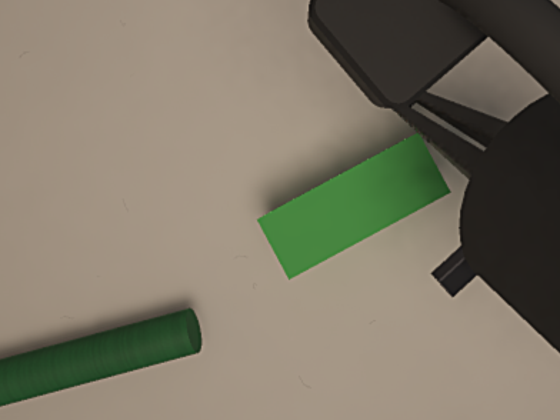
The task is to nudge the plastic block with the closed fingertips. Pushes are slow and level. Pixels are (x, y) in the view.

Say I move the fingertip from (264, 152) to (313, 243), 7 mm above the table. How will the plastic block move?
It slides, and turns counterclockwise by about 55° (seen from above).
